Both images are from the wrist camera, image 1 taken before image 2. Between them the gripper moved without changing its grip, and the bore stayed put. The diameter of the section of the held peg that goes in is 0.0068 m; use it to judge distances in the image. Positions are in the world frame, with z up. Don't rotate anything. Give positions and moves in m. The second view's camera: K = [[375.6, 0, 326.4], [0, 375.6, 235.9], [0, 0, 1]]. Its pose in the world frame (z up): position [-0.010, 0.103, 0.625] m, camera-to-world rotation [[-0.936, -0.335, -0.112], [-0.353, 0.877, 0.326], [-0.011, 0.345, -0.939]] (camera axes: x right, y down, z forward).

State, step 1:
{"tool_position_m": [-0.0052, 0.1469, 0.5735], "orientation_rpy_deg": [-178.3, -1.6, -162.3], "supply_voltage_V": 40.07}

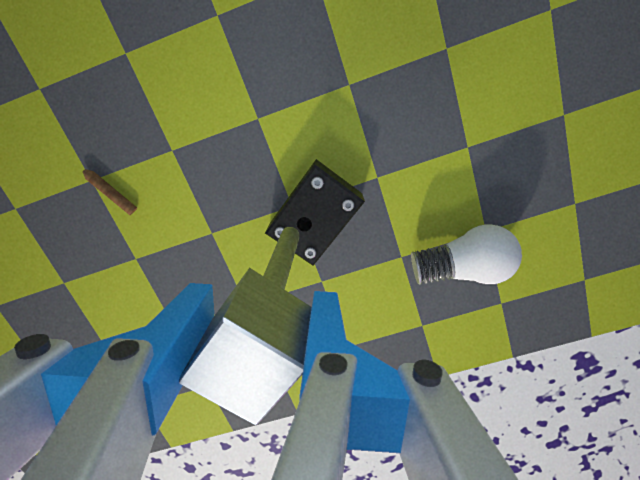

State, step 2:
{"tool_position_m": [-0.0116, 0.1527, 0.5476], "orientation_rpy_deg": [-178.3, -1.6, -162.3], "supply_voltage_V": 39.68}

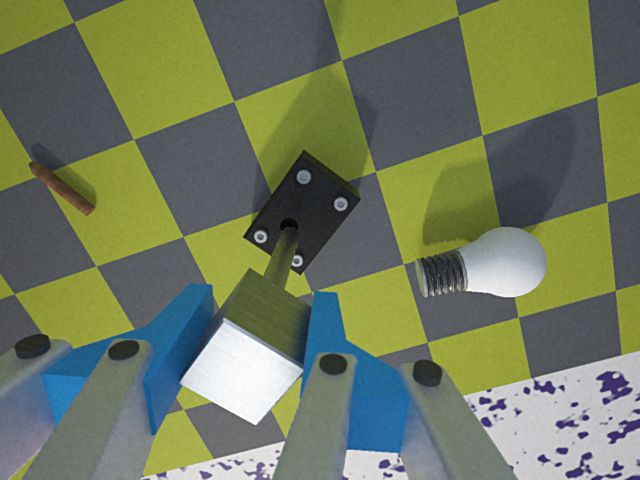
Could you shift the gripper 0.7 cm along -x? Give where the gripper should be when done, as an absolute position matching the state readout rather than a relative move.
[-0.0186, 0.1527, 0.5476]

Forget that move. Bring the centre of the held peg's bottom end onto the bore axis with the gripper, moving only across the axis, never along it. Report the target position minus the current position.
[0.0014, 0.0004, 0.0000]

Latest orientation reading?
[-178.3, -1.6, -162.3]
